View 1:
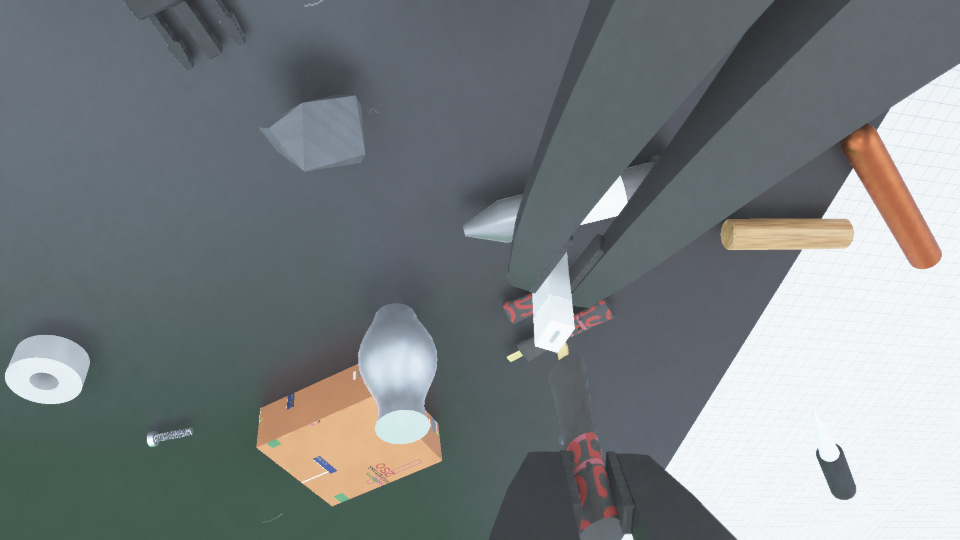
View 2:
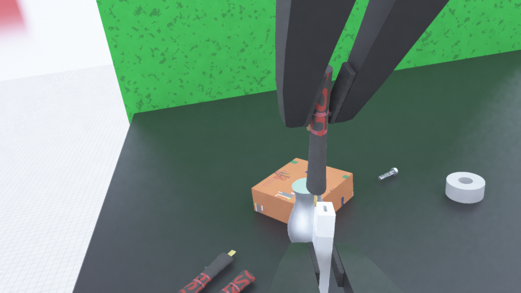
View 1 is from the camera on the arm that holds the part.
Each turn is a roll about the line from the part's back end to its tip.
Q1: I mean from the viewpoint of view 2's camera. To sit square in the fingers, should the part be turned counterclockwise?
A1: Yes

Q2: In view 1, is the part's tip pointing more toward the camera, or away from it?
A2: Away

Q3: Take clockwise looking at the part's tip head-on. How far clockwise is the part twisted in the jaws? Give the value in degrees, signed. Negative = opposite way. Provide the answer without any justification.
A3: -22
